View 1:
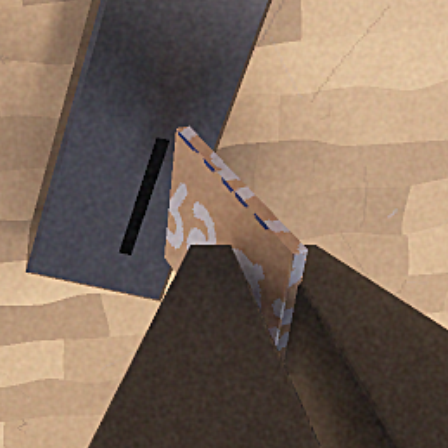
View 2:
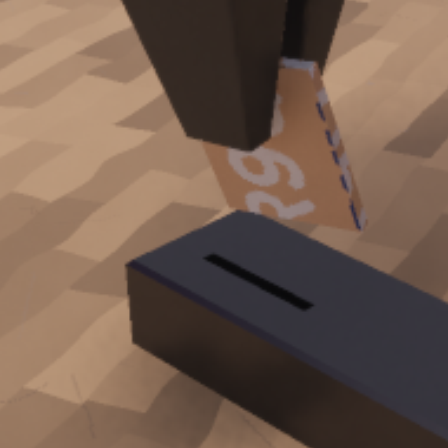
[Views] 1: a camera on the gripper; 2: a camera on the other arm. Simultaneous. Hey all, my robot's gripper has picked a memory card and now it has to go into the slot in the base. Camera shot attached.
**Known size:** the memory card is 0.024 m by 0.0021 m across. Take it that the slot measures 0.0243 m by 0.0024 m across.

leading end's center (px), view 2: (297, 216)
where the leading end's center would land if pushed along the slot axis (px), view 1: (164, 148)
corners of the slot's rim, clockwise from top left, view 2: (202, 258), (213, 252), (315, 304), (304, 311)
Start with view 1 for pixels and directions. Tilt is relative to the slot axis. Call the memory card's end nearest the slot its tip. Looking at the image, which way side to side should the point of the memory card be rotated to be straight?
Right
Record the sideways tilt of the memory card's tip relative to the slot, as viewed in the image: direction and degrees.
Left, 18°
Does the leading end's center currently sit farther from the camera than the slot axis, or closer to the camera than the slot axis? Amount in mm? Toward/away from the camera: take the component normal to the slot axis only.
closer, 9.0 mm
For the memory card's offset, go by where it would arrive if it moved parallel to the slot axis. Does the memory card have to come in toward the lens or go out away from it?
out
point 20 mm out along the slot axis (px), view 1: (153, 259)
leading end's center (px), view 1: (175, 194)
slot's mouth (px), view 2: (257, 281)
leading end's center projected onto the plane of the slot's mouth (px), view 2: (299, 306)
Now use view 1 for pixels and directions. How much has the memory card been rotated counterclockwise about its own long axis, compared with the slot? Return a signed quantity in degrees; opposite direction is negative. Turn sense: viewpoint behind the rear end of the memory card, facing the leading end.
14
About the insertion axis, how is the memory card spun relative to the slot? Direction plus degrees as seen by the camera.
CCW 14°
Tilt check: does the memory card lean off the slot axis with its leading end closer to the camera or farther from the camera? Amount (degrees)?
closer, 10°
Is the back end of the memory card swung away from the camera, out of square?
Yes
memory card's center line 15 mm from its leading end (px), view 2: (271, 146)
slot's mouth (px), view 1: (143, 198)
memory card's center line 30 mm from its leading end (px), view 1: (277, 318)
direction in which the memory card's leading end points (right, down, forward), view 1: [-0.33, -0.49, 0.81]
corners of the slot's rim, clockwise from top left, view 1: (156, 137), (170, 140), (131, 255), (118, 252)
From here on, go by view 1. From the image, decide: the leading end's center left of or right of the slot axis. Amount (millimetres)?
right, 5.4 mm
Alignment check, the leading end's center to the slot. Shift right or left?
left
